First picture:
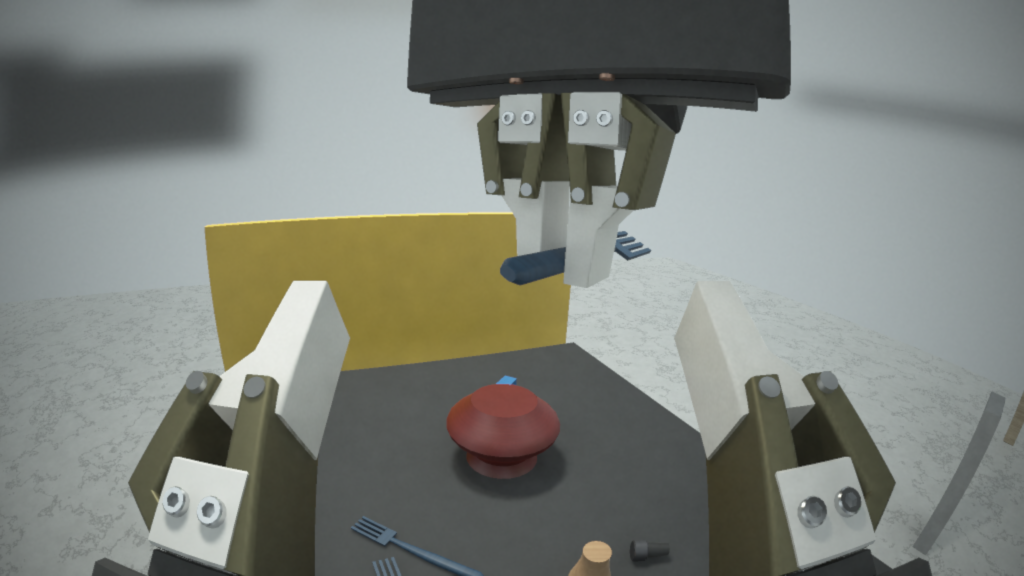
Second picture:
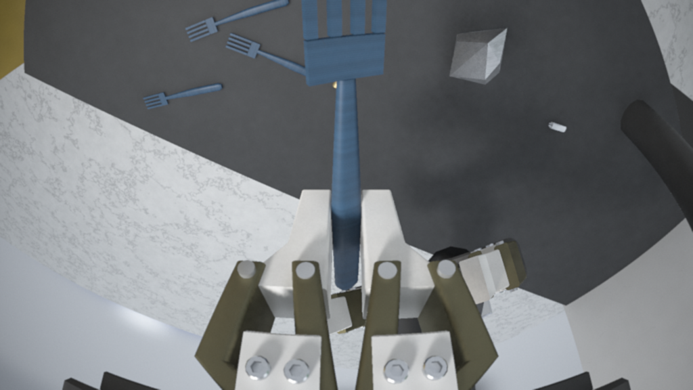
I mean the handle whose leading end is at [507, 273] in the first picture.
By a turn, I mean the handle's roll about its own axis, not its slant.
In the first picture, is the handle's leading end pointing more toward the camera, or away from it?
Toward
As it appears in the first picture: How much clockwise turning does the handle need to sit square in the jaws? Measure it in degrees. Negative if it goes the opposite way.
-26
